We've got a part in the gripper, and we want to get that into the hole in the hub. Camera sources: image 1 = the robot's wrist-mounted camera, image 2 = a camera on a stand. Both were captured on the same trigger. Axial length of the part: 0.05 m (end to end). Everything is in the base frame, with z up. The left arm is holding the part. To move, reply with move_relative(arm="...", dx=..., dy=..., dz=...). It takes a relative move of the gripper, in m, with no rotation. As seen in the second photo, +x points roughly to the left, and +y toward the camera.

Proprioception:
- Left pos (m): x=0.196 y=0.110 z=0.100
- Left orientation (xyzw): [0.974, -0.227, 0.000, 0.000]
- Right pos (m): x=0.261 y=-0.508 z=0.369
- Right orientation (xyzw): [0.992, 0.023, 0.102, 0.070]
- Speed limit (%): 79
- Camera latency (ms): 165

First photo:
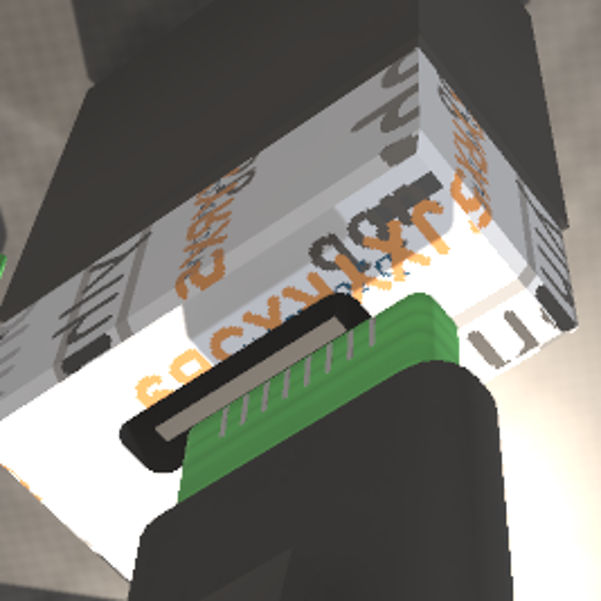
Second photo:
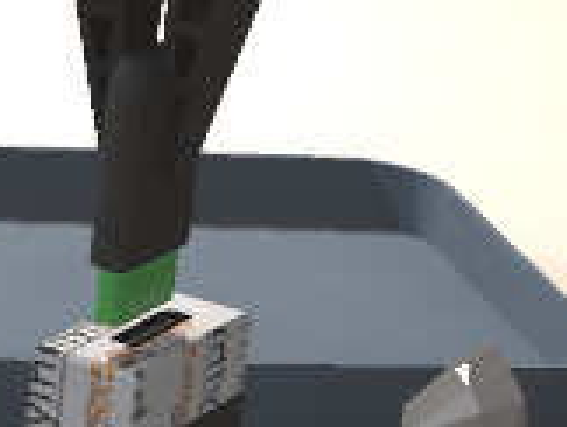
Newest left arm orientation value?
[0.974, -0.227, 0.000, 0.000]

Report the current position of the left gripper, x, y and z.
x=0.196 y=0.110 z=0.100

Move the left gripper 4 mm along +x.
move_relative(arm="left", dx=0.004, dy=0.000, dz=0.000)
